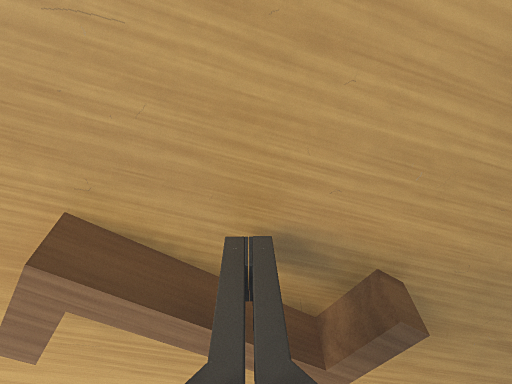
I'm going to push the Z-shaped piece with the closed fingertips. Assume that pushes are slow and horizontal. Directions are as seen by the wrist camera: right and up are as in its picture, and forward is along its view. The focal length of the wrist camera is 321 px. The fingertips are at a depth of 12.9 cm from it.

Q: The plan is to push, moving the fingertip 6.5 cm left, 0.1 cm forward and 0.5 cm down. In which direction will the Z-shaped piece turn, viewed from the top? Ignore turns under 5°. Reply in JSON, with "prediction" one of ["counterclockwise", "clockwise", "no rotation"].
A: {"prediction": "counterclockwise"}

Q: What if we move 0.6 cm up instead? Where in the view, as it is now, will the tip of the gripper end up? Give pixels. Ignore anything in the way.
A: [248, 239]
